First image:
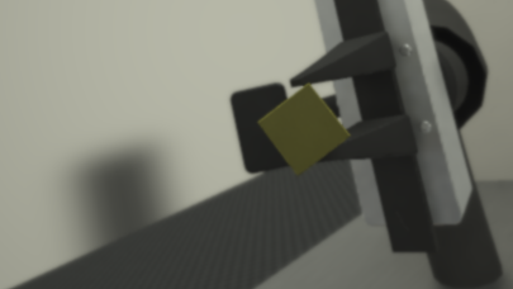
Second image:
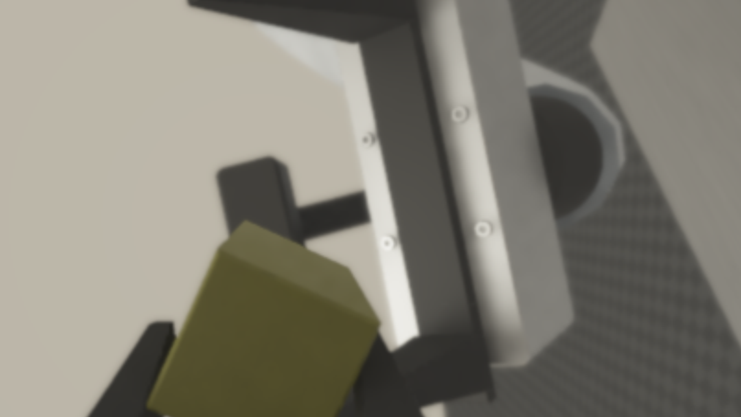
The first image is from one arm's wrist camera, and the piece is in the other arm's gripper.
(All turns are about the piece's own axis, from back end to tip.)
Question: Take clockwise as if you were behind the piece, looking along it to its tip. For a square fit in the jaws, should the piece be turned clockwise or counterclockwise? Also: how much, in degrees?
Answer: 26° counterclockwise

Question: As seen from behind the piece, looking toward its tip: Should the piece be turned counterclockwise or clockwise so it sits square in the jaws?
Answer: counterclockwise

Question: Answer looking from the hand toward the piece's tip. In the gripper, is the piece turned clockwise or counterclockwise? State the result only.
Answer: clockwise

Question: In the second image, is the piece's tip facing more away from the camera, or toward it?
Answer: away

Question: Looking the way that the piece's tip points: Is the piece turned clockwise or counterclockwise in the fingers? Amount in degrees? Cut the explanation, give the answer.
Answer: 26° clockwise

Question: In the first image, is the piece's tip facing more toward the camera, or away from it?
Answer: toward
